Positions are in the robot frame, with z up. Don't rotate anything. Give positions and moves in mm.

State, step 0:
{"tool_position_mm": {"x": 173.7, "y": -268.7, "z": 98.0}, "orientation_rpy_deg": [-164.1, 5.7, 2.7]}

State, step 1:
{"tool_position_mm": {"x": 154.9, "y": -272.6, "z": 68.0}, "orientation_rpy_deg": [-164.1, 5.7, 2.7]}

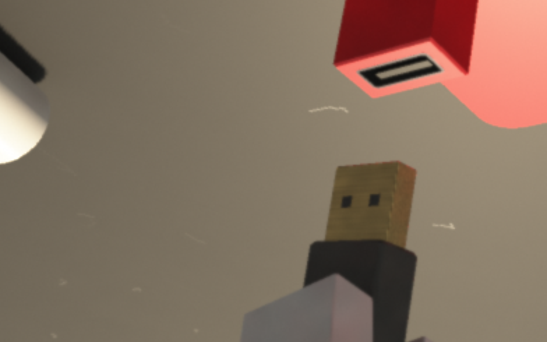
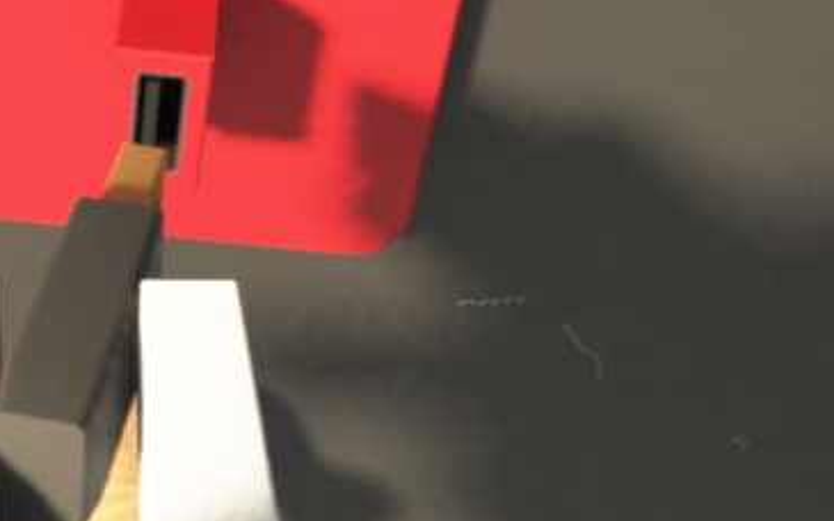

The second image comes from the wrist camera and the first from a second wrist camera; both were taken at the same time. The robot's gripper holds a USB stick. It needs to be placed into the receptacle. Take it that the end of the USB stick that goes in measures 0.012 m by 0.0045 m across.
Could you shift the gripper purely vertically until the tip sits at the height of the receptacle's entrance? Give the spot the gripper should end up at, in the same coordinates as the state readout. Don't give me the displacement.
{"x": 154.9, "y": -272.6, "z": 52.4}
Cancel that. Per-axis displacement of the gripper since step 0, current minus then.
{"x": -18.8, "y": -3.9, "z": -30.0}
